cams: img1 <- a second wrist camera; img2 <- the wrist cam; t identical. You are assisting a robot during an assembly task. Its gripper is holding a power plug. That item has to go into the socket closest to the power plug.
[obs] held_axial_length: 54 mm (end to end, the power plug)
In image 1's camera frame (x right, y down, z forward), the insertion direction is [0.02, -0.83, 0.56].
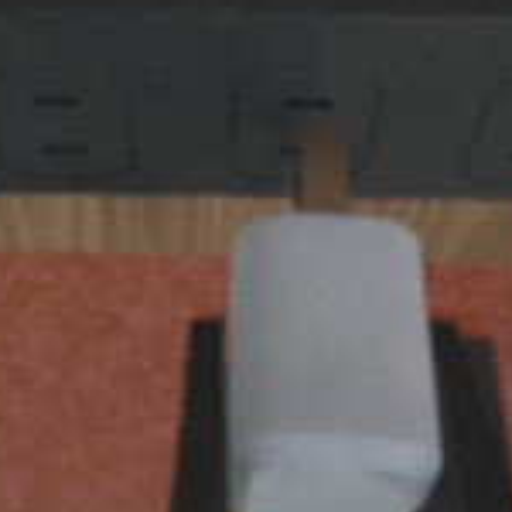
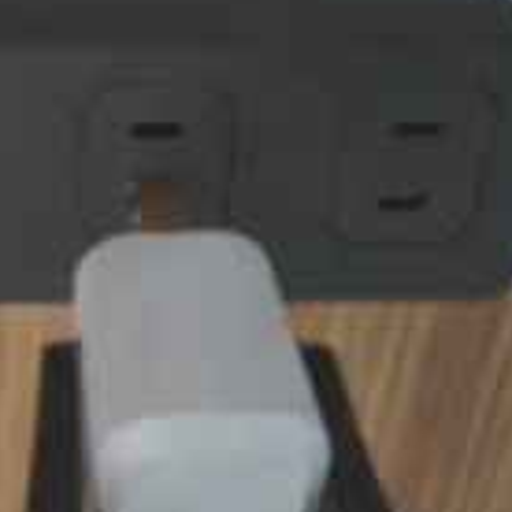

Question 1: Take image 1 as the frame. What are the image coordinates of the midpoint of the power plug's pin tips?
(317, 152)
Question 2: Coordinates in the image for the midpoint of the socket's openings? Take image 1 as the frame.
(302, 130)
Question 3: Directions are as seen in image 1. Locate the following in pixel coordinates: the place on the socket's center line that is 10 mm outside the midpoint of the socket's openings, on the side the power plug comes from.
(305, 183)
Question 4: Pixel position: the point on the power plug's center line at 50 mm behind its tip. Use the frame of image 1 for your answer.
(327, 468)
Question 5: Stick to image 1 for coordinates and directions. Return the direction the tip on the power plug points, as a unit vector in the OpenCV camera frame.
[0.05, -0.79, 0.62]
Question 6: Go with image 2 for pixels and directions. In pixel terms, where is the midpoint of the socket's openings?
(155, 168)
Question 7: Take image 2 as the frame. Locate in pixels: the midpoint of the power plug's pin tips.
(148, 213)
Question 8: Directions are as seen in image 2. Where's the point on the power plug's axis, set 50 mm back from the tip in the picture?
(204, 485)
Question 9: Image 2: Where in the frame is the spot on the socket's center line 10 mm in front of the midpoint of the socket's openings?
(162, 203)
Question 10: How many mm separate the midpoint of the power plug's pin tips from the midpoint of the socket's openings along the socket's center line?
6.8 mm
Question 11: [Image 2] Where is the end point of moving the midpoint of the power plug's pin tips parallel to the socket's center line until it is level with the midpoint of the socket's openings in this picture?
(144, 189)
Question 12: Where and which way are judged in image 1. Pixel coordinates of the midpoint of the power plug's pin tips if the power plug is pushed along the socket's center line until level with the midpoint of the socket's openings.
(314, 116)
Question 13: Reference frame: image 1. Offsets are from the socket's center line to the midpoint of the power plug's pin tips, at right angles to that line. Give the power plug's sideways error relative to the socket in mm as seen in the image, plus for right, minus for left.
+2.0 mm
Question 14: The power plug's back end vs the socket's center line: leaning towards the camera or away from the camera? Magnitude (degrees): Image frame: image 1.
Towards, 5°
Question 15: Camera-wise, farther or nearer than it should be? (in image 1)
Nearer
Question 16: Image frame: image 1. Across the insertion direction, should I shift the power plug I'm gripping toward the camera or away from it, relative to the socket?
I should shift it away from the camera.
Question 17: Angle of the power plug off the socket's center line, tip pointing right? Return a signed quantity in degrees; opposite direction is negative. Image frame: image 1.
+1
